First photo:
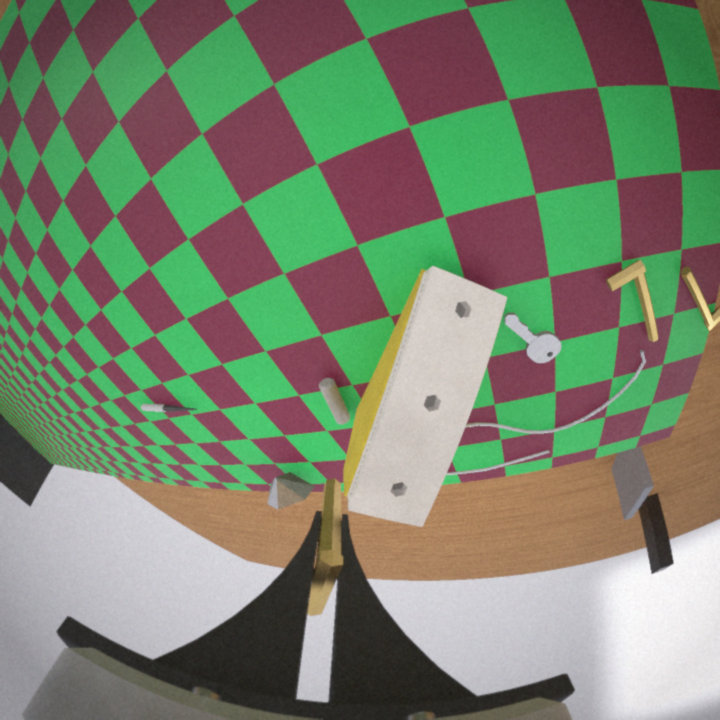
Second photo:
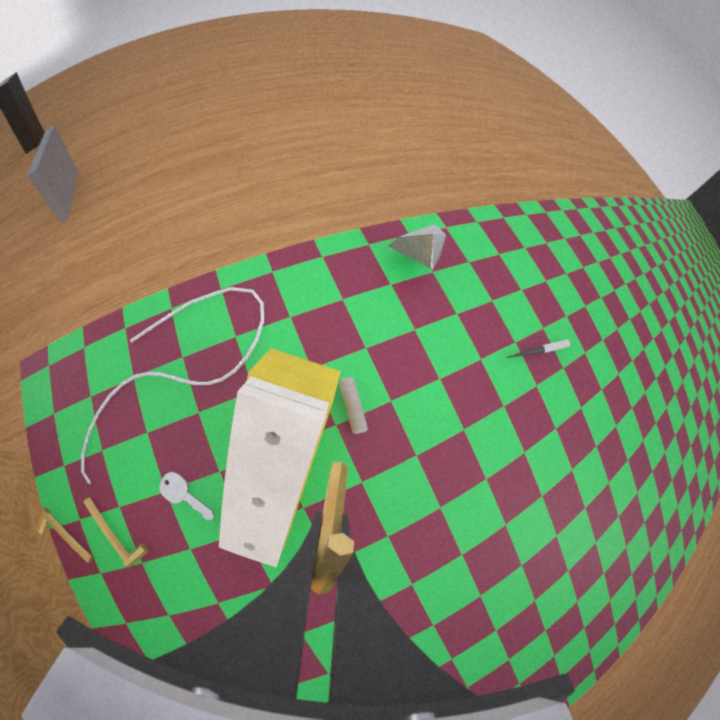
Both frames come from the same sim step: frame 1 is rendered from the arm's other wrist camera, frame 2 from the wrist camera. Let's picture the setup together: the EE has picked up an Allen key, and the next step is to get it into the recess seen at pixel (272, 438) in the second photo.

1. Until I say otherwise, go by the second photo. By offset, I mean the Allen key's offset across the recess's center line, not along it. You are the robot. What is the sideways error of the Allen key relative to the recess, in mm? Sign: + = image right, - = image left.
+31.5 mm
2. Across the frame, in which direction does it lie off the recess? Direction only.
right
